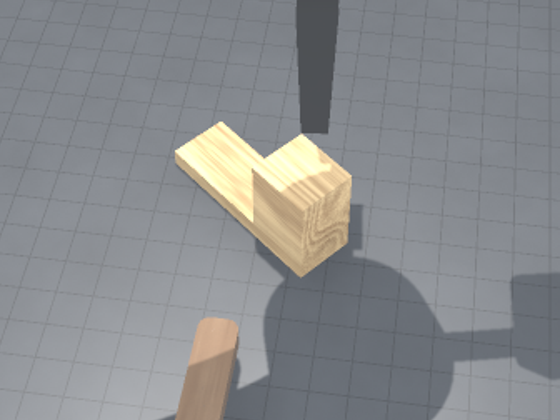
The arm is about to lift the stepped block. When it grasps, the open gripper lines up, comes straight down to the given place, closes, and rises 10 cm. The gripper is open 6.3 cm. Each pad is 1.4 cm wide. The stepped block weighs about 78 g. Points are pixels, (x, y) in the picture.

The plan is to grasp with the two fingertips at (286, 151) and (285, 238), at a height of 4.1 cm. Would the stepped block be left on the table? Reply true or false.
true
